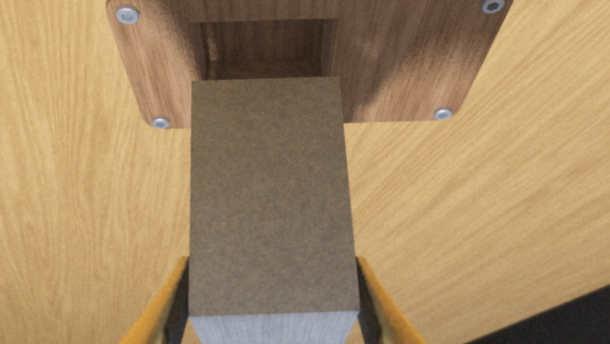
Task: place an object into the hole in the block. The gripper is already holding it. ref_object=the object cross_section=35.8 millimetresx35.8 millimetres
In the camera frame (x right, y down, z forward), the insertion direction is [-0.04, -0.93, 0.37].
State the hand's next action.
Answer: It's lined up and straight, so push it straight in.
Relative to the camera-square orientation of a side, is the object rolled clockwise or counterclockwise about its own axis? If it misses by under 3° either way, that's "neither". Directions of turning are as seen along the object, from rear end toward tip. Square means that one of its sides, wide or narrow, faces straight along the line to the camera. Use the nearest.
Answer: neither
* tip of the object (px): (266, 118)
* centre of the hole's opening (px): (264, 66)
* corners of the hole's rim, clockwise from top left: (191, 24), (334, 20), (324, 100), (205, 104)
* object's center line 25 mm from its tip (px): (269, 203)
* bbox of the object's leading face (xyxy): [191, 76, 339, 153]
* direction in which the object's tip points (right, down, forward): [-0.04, -0.93, 0.37]
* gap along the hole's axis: 1.7 cm
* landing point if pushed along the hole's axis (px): (264, 66)
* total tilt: 0°
